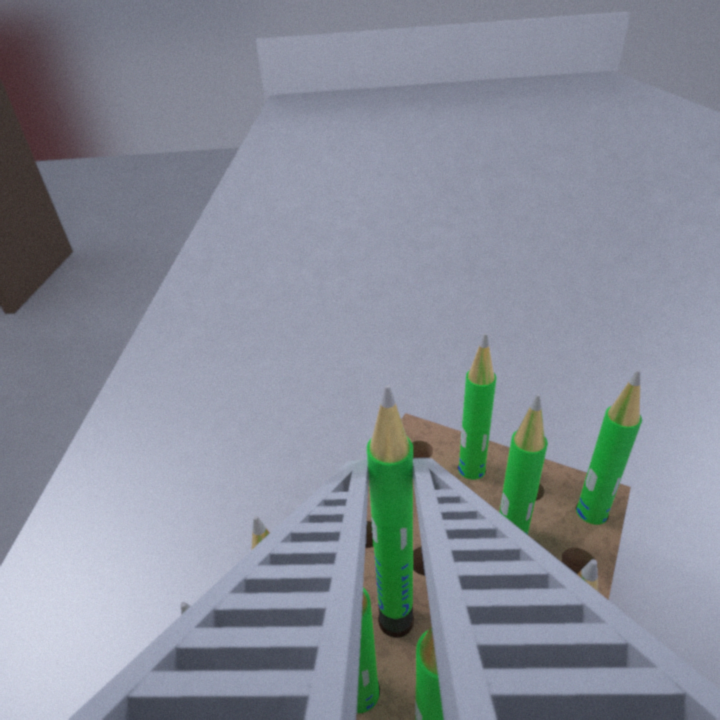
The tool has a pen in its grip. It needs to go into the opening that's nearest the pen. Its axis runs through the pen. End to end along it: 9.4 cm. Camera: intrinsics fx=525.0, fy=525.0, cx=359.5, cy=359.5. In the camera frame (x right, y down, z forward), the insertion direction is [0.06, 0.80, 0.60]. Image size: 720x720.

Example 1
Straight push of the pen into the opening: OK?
Yes. It's lined up and straight, so guide it straight in.
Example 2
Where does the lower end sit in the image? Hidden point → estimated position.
(395, 616)
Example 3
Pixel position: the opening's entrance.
(396, 619)
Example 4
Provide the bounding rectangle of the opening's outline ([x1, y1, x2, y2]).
[378, 602, 414, 637]
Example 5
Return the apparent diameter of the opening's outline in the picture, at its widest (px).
36 px
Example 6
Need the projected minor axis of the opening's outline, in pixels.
35 px
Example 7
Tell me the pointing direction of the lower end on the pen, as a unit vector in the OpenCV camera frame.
[0.06, 0.80, 0.60]
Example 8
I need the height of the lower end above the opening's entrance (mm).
1.1 mm
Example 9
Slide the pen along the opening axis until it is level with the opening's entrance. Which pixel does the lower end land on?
(396, 618)
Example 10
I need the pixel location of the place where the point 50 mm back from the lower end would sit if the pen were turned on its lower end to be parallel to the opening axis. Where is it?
(392, 518)
